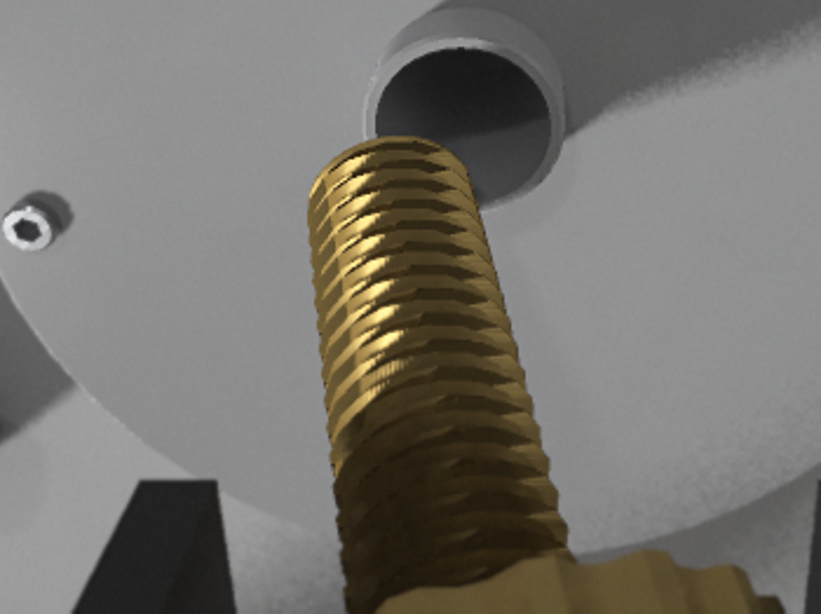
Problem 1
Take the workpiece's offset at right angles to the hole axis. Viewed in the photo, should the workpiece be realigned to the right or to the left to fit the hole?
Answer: Right
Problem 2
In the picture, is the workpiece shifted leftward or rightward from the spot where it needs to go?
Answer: It's shifted leftward.
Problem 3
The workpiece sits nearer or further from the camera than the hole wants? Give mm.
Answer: Further, 6.5 mm.
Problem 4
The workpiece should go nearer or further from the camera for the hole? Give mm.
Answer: Nearer, 6.5 mm.
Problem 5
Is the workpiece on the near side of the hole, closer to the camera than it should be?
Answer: No
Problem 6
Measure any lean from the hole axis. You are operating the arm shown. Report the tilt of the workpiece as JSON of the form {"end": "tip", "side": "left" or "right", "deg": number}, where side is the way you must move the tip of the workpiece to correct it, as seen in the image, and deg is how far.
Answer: {"end": "tip", "side": "right", "deg": 16}
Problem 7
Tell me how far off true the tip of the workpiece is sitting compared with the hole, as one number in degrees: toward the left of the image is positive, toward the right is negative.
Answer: 16°
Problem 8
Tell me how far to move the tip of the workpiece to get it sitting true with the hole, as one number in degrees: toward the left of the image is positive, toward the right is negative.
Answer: -16°
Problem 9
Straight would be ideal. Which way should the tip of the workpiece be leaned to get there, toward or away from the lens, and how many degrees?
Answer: Away from the lens, 10°
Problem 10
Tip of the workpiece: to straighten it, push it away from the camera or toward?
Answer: Away
